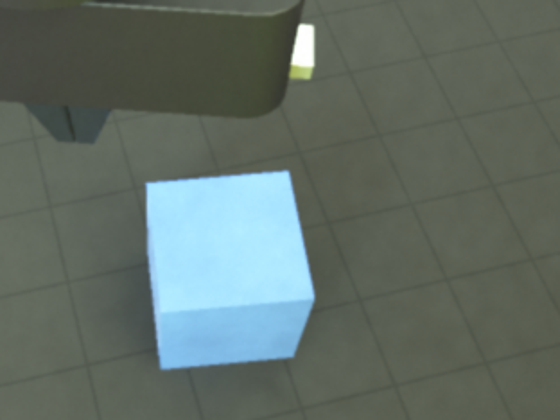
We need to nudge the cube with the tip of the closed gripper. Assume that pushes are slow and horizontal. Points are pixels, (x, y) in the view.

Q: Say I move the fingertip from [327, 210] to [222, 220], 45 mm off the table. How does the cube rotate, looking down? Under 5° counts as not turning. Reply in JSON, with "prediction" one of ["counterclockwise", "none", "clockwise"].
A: {"prediction": "counterclockwise"}
